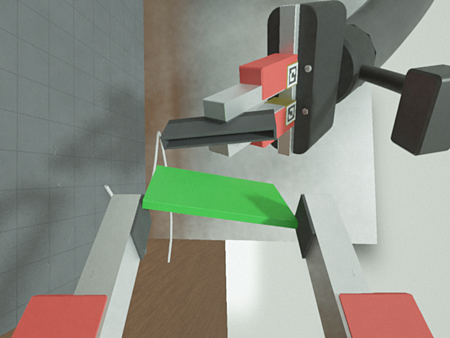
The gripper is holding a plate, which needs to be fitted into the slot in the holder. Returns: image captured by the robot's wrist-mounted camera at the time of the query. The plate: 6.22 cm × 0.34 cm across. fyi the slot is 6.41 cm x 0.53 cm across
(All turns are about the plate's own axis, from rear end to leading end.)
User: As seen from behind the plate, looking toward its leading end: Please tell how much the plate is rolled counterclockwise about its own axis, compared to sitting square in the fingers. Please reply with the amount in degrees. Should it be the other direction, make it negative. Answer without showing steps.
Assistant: -12
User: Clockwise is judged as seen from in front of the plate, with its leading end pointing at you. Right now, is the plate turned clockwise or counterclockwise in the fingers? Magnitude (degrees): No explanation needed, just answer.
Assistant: Counterclockwise, 12°
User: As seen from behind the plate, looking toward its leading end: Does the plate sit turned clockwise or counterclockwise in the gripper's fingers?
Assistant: Clockwise
